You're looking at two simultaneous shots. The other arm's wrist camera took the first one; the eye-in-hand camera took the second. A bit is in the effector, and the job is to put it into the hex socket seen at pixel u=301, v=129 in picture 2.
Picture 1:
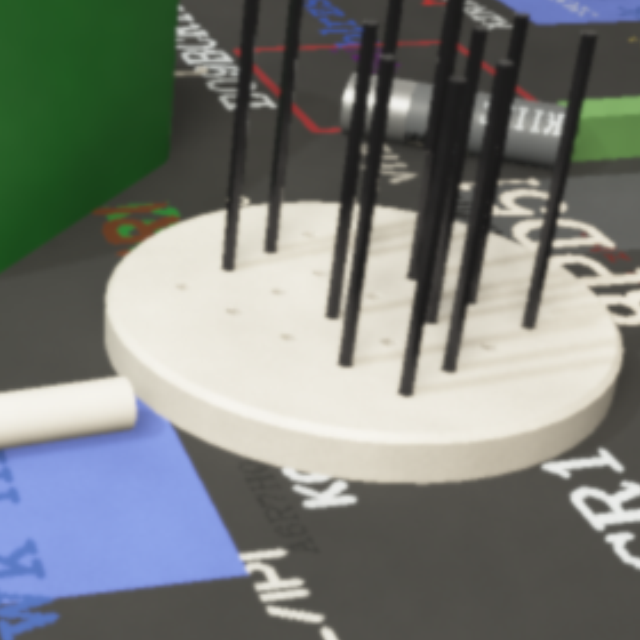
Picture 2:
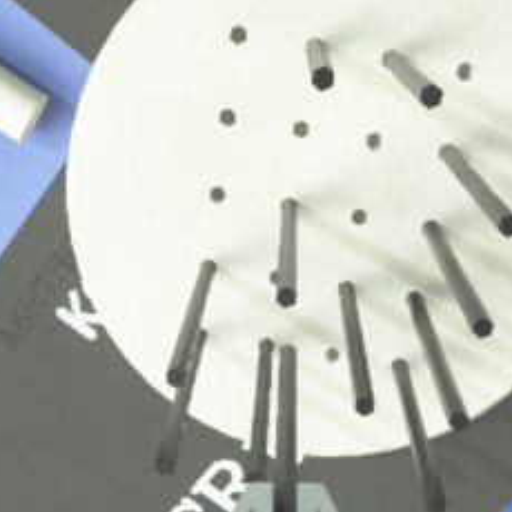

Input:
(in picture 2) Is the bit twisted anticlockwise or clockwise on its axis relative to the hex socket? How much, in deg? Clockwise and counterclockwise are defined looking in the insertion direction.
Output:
Can't tell exactly from this view: probably between 3° anticlockwise and 33° anticlockwise. I'd look again from closer, or from another side.
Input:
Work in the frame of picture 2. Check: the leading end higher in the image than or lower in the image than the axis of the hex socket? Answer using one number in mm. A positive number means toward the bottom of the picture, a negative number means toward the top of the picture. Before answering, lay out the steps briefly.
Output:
Leading end at (288, 352), hex socket at (301, 129)
Gap along the axis ≈ 42.4 mm
Pushed straight in, it lands at (289, 284)
Its miss has a component of 154.7 px toward the bottom of the picture
Scale that way ≈ 4.89 px/mm
Offset = 154.7 / 4.89 = 31.6 mm
=> +31.6
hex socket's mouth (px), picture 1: (278, 291)
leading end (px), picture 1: (430, 150)
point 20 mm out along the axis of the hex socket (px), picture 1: (287, 208)
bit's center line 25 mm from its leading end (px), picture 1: (450, 25)
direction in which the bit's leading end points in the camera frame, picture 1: [-0.04, 0.85, 0.53]
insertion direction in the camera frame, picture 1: [-0.04, 0.85, 0.53]
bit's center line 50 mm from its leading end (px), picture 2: (285, 484)
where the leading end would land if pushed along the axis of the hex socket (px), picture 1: (400, 339)
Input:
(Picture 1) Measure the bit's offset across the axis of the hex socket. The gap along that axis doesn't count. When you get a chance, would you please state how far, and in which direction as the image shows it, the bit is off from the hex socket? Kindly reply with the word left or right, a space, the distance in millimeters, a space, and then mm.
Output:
right 27.4 mm
